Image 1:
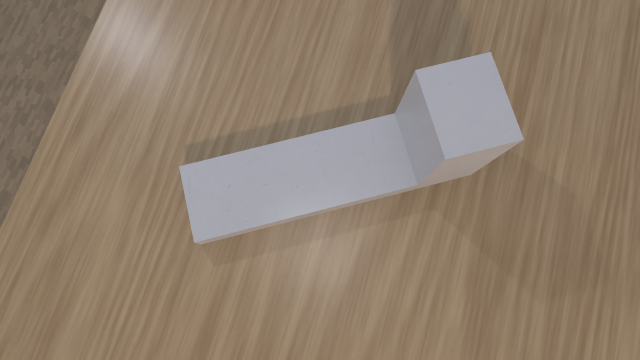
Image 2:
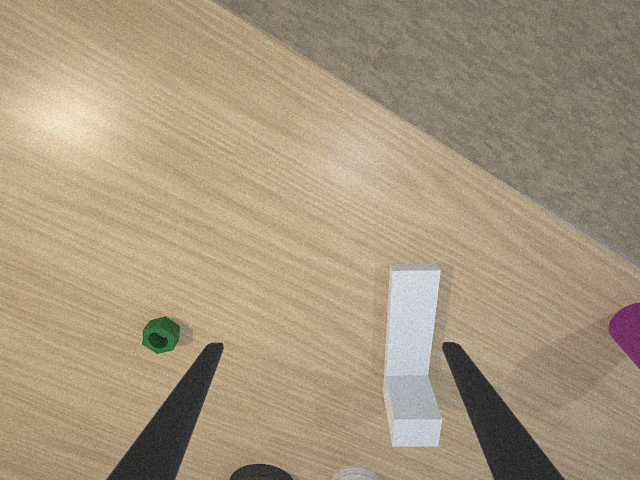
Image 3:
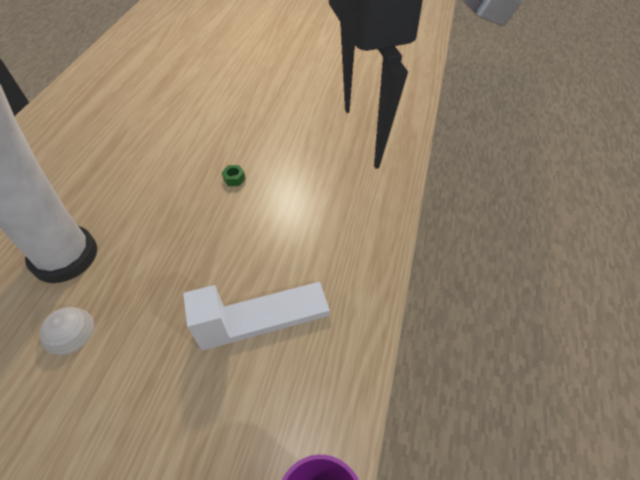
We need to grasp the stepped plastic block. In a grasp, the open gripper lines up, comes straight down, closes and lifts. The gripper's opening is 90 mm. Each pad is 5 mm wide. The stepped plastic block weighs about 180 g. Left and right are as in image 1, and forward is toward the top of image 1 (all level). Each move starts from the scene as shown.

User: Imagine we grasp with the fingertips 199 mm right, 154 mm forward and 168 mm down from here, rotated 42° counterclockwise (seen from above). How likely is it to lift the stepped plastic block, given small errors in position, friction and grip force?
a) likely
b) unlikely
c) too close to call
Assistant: b

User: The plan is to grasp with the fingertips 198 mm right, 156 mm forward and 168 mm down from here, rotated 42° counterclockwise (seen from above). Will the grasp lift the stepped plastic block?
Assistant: No.

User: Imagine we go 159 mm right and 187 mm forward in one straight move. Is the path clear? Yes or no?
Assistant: Yes

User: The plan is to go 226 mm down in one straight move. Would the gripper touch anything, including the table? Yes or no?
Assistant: Yes

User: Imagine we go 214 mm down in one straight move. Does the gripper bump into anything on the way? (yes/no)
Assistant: yes
